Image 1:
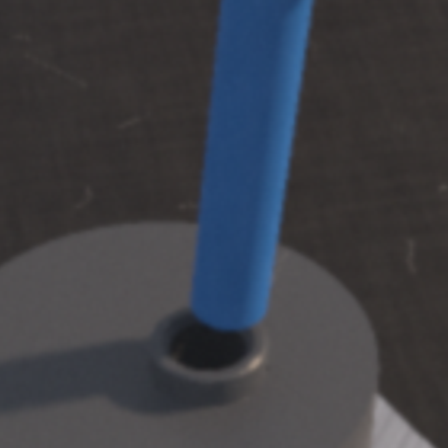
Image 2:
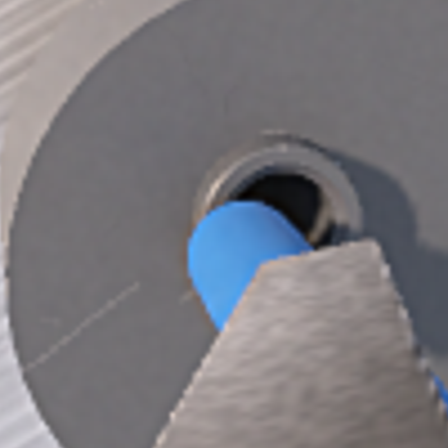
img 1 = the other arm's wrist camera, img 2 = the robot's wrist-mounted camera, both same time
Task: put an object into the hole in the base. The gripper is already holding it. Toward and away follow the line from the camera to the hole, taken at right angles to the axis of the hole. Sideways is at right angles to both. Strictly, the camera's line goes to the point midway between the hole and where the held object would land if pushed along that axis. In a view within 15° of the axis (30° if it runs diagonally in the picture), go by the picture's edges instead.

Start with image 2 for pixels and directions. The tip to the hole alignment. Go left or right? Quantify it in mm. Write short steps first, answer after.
Tip at (241, 253), hole at (283, 228)
Gap along the axis ≈ 2.2 mm
Pushed straight in, it lands at (237, 246)
Its miss has a component of 49.2 px left
Scale that way ≈ 10.07 px/mm
Offset = 49.2 / 10.07 = 4.9 mm
Answer: Right, 4.9 mm

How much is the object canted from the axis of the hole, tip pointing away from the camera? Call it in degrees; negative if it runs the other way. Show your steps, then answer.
Tip at (241, 253)
10 mm back along its center line: (256, 274)
If it were straight, that would be at (258, 286)
The difference has a component of 11.0 px toward the camera
At about 10.13 px/mm, that's 11.0 / 10.13 = 1.1 mm
Its tail end leans asin(1.1 / 10) = 6° that way, so its tip points away from the camera
Answer: 6
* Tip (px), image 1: (227, 309)
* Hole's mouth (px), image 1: (207, 340)
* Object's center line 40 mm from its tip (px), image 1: (257, 68)
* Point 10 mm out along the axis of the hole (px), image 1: (208, 282)
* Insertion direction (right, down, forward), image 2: [-0.23, -0.18, 0.96]
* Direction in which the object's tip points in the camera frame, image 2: [-0.21, -0.07, 0.98]
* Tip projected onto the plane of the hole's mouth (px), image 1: (227, 321)
